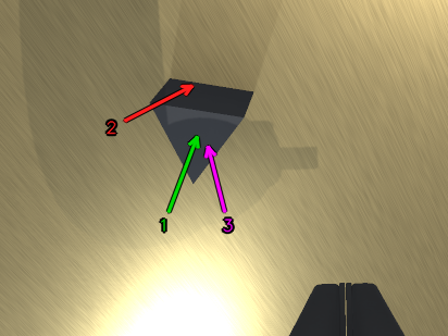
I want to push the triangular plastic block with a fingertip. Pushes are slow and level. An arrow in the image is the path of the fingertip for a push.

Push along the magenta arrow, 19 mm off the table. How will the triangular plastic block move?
It slides, and turns clockwise by about 15° (seen from above).
